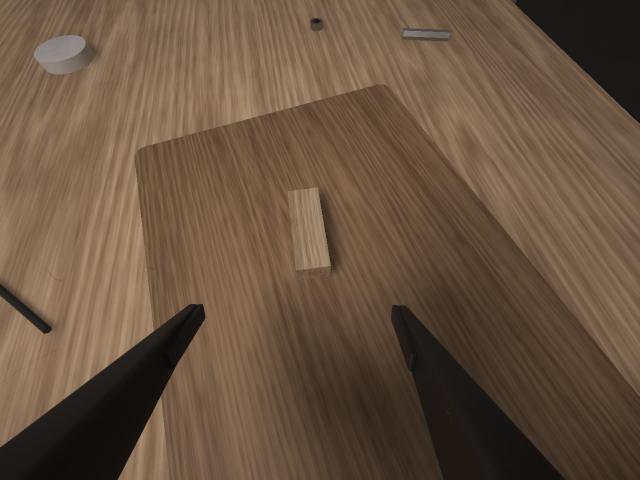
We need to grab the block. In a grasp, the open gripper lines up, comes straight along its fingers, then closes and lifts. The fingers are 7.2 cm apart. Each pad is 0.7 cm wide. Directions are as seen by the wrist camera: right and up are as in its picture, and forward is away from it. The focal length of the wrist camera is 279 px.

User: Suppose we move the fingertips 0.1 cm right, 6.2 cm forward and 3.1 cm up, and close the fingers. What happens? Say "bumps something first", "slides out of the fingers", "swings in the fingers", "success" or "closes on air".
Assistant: closes on air
